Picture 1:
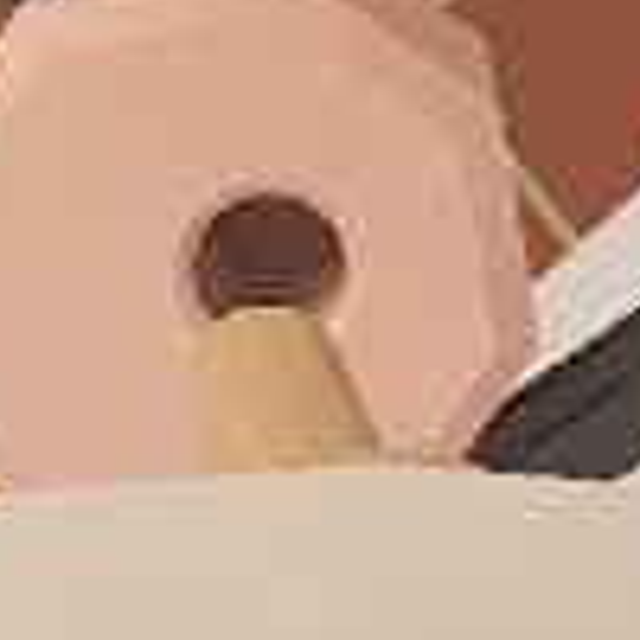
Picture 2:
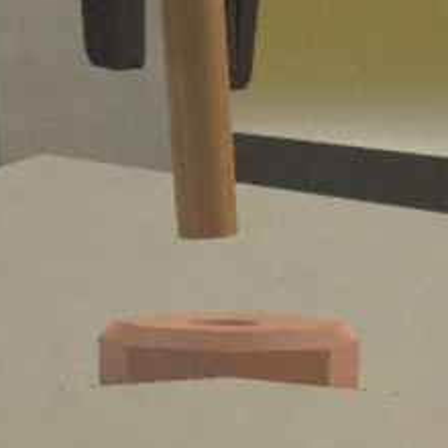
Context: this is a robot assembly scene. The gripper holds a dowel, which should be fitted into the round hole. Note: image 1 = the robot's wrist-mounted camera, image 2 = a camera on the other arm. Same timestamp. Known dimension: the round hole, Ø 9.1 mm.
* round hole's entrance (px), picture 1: [269, 274]
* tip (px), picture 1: [264, 383]
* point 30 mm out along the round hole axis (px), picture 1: [250, 429]
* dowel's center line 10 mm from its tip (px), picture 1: [285, 438]
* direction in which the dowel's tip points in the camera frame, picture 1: [-0.12, -0.31, 0.94]
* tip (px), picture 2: [208, 235]
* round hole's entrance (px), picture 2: [223, 322]
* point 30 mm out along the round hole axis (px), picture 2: [226, 110]
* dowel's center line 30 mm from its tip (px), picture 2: [193, 18]
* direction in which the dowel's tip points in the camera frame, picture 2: [0.07, 0.97, 0.25]
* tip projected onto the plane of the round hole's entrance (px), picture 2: [206, 321]
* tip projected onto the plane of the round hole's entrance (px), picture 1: [272, 321]

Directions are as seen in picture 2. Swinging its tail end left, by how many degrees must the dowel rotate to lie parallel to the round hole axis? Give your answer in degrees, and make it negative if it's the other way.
-5

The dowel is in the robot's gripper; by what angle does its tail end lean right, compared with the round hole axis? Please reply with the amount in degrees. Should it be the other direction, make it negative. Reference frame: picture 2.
-5

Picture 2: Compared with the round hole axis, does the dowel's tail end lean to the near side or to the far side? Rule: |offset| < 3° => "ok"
near side

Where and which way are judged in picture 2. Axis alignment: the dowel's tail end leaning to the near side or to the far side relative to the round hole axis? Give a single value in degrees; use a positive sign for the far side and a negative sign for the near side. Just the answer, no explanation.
-7

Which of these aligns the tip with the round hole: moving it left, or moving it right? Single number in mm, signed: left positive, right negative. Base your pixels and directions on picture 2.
-2.4

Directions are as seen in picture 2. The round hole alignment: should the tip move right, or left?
right

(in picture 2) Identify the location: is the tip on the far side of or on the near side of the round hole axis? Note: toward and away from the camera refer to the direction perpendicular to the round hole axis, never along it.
far side

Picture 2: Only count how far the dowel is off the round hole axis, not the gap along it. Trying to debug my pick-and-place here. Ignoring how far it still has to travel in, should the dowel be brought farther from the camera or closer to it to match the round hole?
Closer
